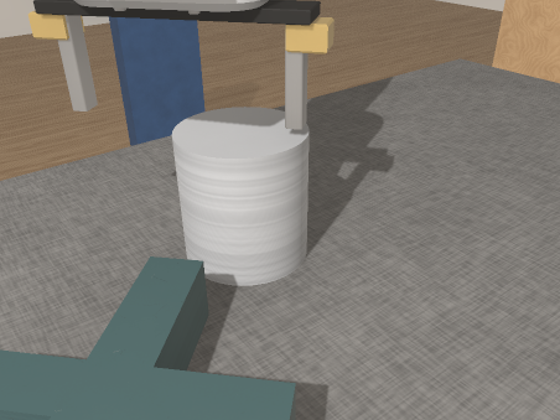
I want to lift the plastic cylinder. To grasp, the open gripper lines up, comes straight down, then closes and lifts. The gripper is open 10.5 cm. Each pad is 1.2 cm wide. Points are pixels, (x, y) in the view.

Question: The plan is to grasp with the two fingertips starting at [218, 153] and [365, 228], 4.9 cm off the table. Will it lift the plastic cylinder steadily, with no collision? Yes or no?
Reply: No
